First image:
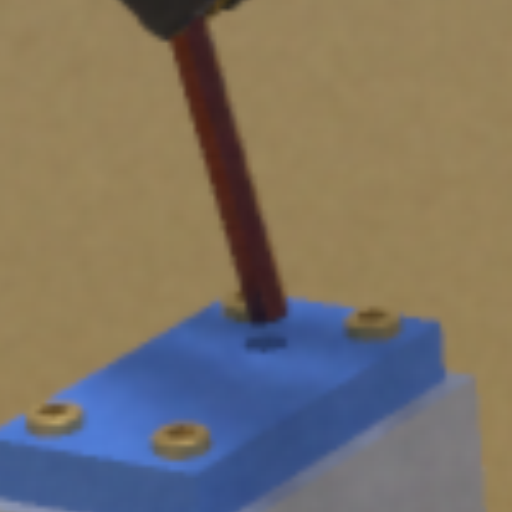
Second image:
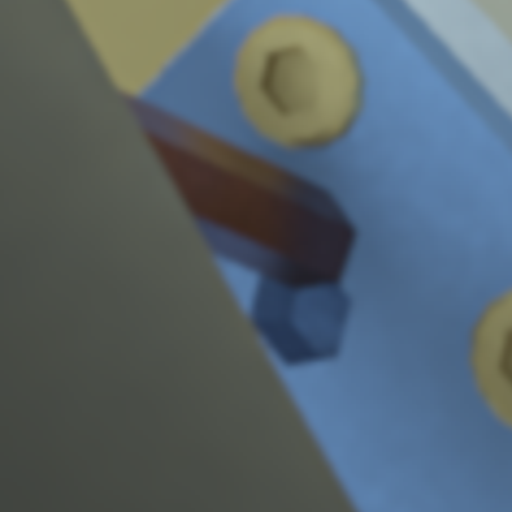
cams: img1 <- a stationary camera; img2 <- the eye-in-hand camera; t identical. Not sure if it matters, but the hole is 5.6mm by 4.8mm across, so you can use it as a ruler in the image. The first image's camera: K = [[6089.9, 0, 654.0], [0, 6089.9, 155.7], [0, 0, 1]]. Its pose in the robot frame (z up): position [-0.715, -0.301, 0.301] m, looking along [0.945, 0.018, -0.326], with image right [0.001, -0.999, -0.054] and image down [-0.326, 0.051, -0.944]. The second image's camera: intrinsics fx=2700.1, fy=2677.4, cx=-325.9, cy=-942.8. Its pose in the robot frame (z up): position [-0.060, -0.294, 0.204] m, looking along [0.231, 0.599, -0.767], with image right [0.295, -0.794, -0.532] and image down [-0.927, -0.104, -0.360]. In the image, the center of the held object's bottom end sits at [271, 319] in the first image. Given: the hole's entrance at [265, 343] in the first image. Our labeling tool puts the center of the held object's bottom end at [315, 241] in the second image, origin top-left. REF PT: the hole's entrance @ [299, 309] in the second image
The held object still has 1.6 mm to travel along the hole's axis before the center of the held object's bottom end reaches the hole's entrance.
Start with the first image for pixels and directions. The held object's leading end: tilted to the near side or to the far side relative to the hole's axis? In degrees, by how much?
Near side, 9 deg
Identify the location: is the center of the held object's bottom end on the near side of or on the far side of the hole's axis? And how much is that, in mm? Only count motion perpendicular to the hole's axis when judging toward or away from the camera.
Far side, 3.4 mm
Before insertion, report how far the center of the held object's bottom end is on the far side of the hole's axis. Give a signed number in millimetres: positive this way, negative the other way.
3.4
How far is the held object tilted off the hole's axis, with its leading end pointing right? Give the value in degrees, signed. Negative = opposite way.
11
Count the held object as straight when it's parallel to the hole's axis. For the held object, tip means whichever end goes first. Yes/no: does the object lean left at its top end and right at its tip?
yes
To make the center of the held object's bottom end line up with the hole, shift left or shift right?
Left
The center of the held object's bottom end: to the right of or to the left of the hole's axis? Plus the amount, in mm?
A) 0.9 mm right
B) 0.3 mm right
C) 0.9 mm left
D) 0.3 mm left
A
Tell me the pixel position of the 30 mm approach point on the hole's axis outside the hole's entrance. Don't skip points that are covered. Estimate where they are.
[245, 89]
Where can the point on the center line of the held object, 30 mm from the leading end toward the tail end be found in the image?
[198, 64]
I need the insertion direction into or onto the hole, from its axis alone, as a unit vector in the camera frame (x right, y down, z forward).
[0.05, 0.94, 0.33]
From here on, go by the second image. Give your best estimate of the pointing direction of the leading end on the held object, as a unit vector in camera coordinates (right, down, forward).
[0.64, 0.49, 0.59]
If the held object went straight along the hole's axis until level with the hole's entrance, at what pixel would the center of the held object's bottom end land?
[326, 242]
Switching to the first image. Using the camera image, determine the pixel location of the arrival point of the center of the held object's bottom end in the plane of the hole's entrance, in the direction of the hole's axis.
[272, 332]
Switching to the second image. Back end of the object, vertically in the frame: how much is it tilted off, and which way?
11°, up
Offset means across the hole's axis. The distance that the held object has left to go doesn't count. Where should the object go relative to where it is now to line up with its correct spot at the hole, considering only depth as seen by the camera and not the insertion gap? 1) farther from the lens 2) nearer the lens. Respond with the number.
1
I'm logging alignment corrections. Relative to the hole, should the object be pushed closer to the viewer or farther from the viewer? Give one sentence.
It should be pushed farther from the viewer.
